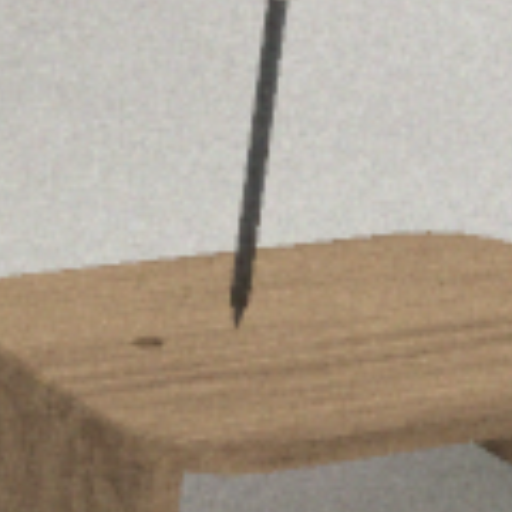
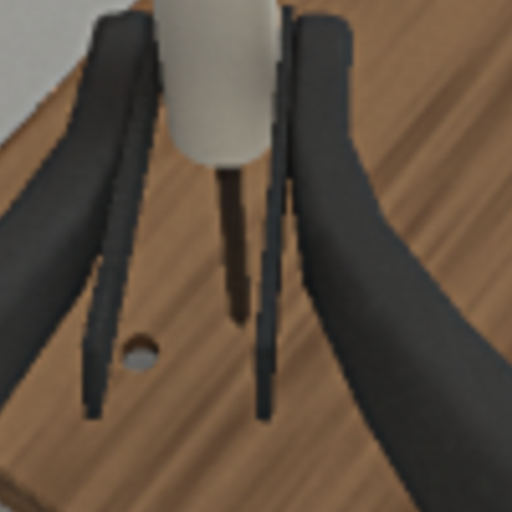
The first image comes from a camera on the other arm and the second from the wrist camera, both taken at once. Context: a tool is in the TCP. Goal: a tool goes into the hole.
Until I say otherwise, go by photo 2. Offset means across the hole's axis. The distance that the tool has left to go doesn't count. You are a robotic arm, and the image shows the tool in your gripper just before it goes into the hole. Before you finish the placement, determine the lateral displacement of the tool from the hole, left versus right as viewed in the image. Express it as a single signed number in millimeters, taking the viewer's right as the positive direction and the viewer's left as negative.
+8 mm
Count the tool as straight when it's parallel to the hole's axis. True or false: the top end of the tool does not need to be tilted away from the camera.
True
